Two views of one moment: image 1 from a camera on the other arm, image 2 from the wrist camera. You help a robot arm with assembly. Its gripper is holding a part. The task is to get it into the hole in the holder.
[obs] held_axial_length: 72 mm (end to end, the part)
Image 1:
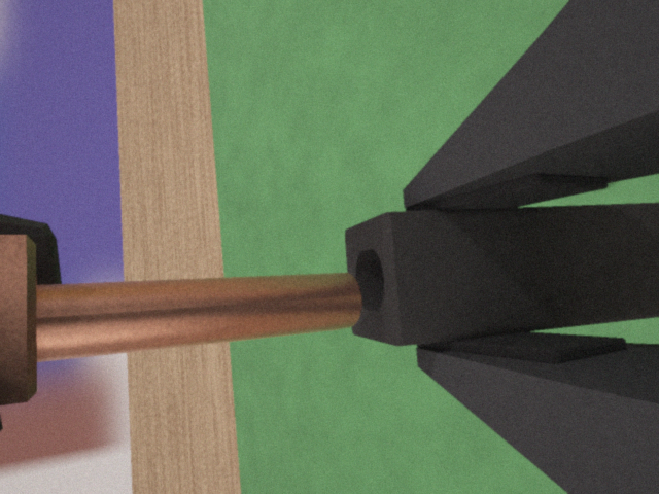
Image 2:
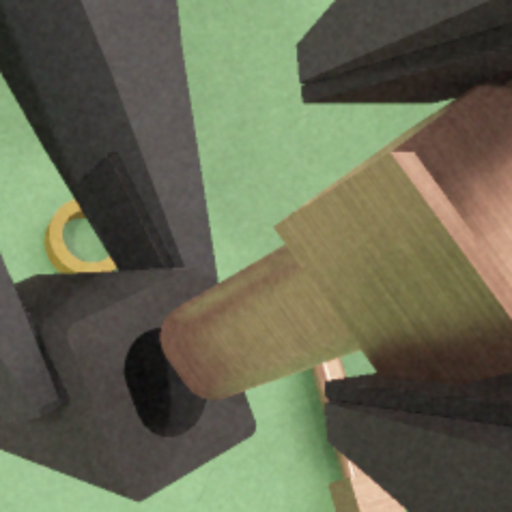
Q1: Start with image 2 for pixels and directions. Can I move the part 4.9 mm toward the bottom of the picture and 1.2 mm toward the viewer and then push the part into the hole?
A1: No. Swing the part's tail end 12 deg toward the bottom of the picture and 9 deg away from the viewer, pivoting on its tip. Turn it 9 deg clockwise, as seen from its tail end. Then make that move, and slide it straight in.

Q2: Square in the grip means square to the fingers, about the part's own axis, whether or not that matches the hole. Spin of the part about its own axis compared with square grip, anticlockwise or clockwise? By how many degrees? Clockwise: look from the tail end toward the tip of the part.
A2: 28 deg anticlockwise
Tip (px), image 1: (342, 301)
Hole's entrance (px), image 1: (368, 280)
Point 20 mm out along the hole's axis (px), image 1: (268, 287)
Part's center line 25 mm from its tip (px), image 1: (211, 311)
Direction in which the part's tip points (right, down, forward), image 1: [0.86, -0.01, 0.50]
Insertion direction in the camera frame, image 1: [0.96, -0.05, 0.27]
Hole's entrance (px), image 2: (166, 382)
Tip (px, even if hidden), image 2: (201, 352)
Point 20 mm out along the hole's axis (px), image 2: (240, 393)
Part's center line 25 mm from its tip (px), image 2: (282, 314)
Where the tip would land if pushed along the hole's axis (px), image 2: (177, 349)
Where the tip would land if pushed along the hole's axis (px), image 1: (376, 298)
